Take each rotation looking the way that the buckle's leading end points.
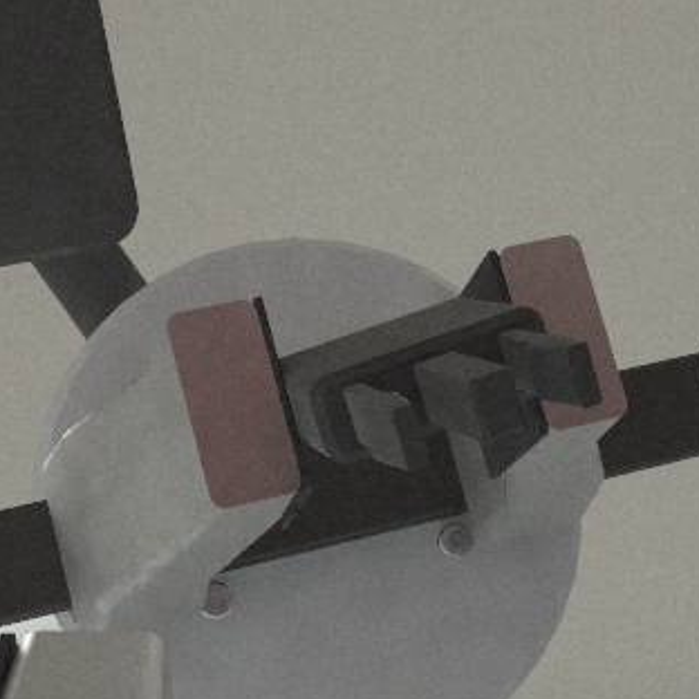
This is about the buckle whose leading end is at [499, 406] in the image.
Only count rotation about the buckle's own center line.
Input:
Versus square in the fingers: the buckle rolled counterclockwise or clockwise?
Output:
clockwise
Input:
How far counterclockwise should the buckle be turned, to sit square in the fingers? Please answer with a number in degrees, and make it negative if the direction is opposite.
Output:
7
